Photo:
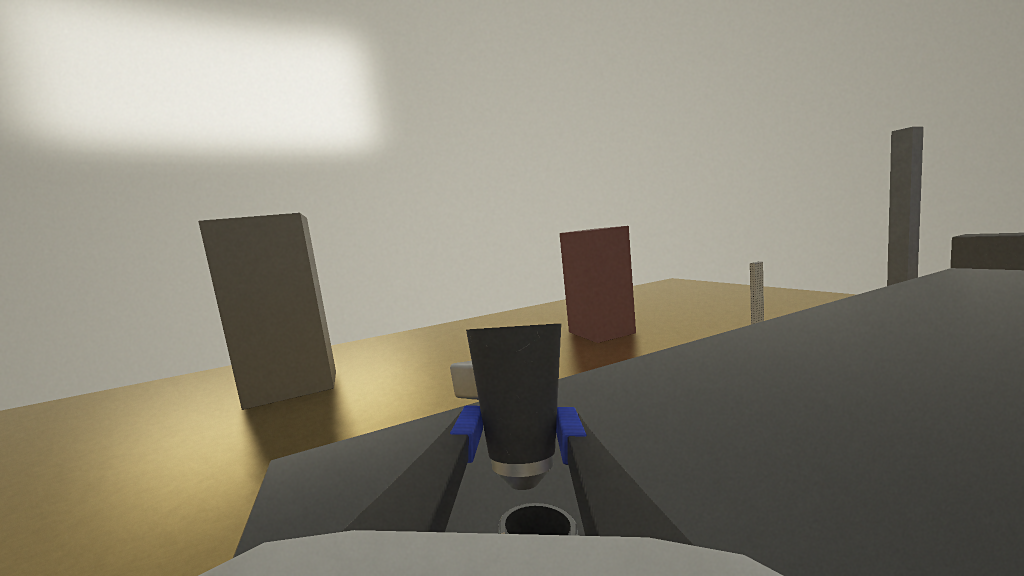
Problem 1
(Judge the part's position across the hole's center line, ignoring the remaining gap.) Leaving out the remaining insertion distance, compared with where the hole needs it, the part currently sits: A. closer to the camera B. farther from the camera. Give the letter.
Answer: B

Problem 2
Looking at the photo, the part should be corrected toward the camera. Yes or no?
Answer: Yes

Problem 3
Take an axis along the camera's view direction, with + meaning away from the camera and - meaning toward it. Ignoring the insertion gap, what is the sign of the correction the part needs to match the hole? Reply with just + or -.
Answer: -

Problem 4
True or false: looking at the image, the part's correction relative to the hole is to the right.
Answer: True

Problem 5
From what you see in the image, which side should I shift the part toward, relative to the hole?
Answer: The right

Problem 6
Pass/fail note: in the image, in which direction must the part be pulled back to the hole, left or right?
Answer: Right

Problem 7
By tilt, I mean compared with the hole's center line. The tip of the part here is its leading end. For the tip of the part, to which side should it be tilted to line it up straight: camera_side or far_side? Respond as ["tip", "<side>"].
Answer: ["tip", "far_side"]

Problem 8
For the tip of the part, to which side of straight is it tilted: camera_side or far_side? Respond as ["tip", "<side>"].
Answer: ["tip", "camera_side"]

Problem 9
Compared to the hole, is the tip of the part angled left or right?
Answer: Right.

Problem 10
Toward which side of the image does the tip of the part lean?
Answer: Right

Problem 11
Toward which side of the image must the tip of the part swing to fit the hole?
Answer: Left
